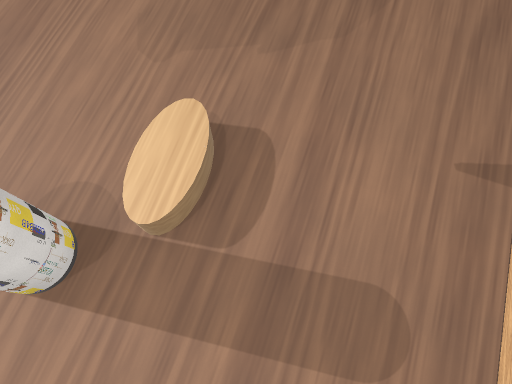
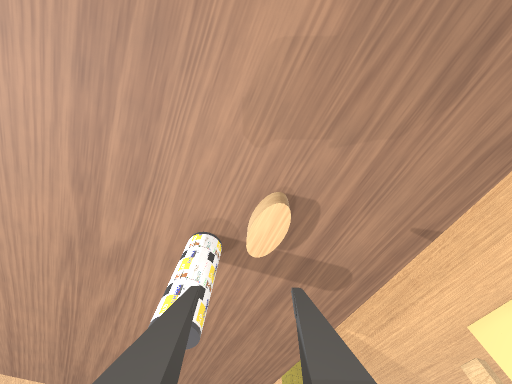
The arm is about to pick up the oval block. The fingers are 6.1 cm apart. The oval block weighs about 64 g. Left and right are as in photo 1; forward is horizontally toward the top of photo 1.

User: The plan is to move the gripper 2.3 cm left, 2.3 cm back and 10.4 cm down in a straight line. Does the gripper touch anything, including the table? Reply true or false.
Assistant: false
